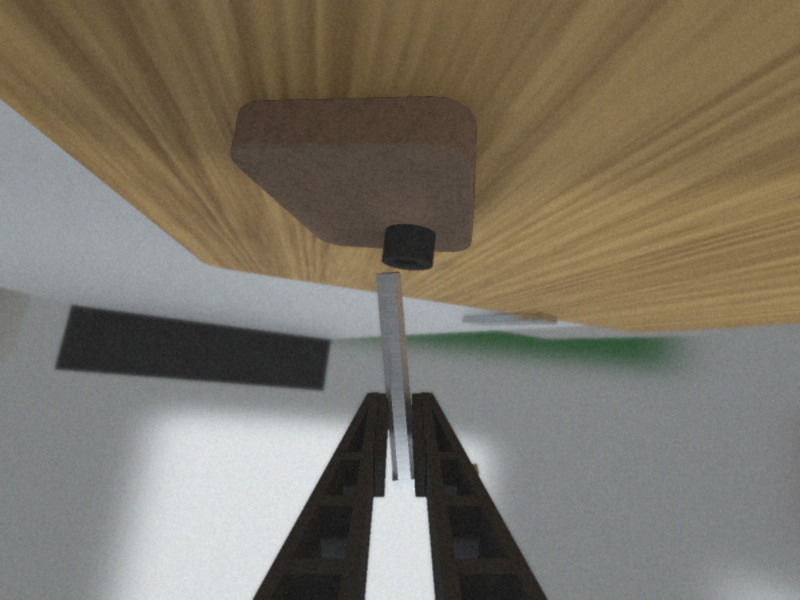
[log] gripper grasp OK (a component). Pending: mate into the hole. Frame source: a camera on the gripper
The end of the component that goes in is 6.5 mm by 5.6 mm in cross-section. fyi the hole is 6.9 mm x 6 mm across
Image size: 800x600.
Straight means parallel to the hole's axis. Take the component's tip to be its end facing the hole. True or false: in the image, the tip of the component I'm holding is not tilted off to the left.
False
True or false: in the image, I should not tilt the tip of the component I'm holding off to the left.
True
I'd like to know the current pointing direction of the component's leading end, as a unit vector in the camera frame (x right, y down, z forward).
[-0.08, -1.00, -0.04]
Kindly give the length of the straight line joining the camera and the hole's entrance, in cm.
10.3 cm
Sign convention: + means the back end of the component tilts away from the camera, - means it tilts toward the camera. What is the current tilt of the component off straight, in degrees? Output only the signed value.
+11.7
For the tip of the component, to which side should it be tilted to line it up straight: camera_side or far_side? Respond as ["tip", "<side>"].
["tip", "far_side"]
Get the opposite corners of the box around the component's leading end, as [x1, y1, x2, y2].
[376, 271, 399, 273]
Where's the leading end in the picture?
[388, 272]
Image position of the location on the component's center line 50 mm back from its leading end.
[403, 461]
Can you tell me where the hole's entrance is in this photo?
[407, 263]
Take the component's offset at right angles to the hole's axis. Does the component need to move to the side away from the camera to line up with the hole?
Yes
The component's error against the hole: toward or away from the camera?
Toward
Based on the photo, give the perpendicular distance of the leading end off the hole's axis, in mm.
7 mm
